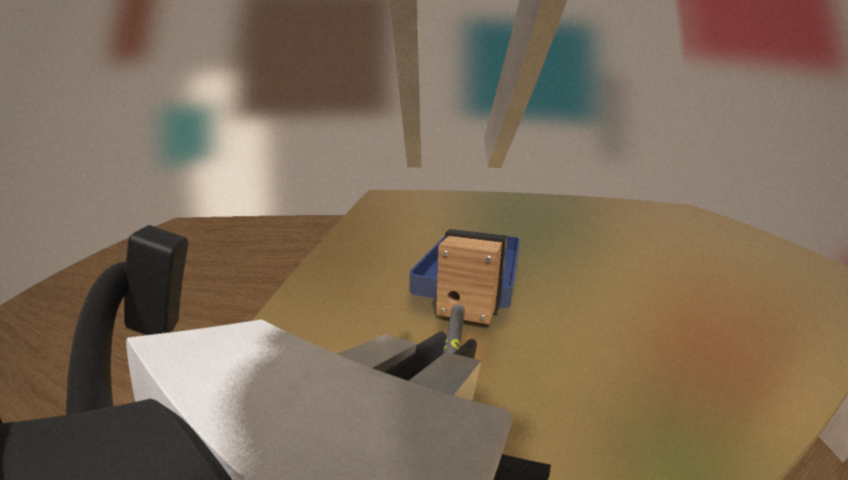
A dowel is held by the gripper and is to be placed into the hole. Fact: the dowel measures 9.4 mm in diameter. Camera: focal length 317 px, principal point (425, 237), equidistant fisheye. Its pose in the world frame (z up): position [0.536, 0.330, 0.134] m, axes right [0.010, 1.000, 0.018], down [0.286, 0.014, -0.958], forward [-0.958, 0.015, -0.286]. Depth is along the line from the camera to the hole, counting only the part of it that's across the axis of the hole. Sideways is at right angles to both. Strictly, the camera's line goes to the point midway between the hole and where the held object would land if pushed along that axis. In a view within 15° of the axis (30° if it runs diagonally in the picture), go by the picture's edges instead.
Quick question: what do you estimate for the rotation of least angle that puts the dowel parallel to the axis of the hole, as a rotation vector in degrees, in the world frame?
[-1, -2, -11]
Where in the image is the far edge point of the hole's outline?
(450, 301)
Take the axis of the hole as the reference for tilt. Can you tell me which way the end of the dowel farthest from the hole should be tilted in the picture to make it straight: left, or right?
Left
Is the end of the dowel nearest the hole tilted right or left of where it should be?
left
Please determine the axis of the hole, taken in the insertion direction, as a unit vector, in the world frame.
[-0.93, 0.37, 0.00]
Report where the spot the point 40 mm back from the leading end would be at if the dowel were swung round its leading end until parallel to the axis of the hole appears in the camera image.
(440, 340)
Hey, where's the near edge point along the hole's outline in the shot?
(456, 292)
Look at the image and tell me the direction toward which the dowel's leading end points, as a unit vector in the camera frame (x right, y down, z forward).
[0.17, -0.32, 0.93]
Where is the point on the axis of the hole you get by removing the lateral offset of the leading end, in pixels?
(446, 307)
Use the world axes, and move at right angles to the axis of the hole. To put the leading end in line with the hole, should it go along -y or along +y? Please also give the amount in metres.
-y, 0.0081 m
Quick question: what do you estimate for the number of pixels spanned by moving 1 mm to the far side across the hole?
1.1
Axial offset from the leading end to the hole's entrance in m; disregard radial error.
0.0181 m
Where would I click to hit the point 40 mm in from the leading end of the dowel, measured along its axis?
(452, 345)
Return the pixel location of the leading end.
(458, 310)
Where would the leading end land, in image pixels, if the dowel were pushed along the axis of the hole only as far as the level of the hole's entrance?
(464, 298)
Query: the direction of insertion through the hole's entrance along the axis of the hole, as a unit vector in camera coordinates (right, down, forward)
[0.36, -0.26, 0.90]
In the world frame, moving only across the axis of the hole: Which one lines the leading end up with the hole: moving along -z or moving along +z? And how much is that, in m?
-z, 0.0001 m
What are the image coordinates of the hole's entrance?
(453, 297)
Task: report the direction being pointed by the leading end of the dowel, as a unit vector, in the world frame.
[-0.98, 0.18, 0.04]
